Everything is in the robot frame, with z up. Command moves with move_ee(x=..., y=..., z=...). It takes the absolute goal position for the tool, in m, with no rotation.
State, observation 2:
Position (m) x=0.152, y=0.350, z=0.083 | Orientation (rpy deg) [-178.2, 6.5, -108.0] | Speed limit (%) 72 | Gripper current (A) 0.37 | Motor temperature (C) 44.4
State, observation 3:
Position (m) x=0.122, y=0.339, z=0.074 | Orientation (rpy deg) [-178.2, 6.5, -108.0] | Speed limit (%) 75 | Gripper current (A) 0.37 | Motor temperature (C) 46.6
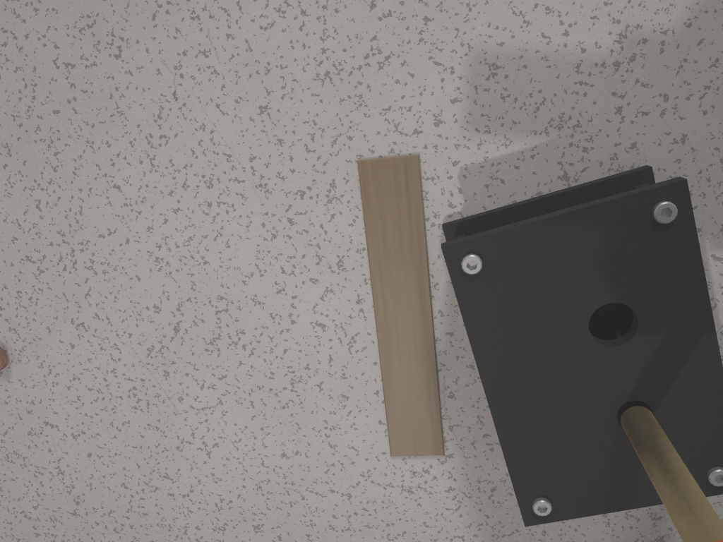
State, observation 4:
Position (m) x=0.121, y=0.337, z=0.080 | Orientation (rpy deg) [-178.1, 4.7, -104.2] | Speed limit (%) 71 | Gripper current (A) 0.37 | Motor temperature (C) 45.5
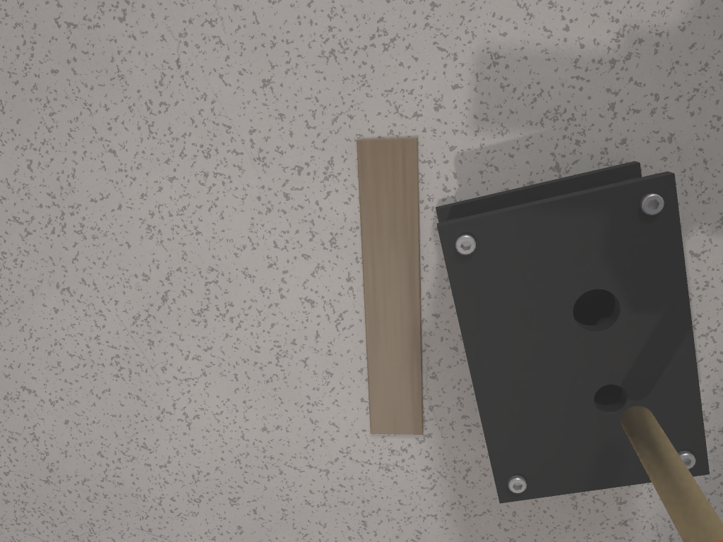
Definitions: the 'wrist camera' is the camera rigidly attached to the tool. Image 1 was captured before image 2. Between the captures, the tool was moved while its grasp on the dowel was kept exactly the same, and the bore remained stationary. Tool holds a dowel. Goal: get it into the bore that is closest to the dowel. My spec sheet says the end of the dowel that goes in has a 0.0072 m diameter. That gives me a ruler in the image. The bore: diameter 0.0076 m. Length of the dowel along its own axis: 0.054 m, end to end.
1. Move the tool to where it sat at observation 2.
move_ee(x=0.152, y=0.350, z=0.083)
